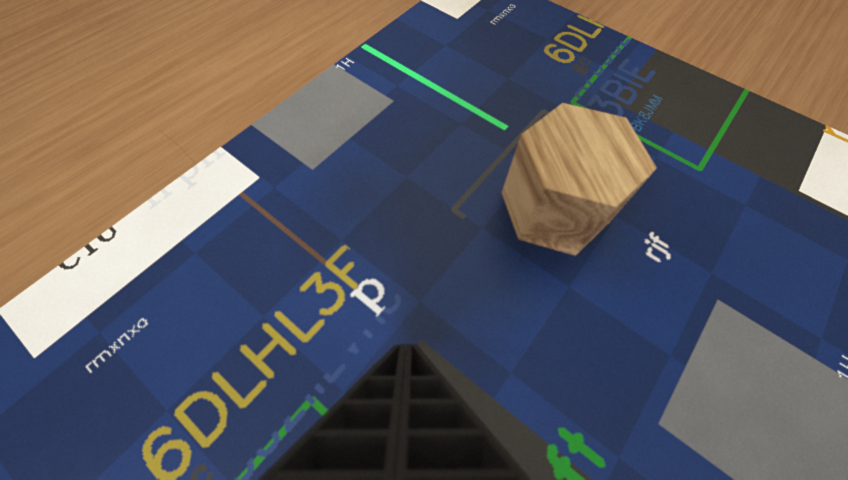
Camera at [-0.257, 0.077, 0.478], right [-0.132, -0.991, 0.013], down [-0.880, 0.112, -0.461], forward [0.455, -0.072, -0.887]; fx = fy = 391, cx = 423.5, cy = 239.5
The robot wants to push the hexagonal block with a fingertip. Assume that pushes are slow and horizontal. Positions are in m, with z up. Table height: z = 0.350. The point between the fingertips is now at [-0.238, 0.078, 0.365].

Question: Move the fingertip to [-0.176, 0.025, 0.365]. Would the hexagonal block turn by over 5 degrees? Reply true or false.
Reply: true

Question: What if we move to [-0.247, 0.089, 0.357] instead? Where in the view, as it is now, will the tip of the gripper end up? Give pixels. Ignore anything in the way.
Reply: [371, 413]

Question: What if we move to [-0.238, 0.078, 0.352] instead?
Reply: [407, 377]

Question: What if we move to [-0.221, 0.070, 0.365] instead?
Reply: [425, 306]
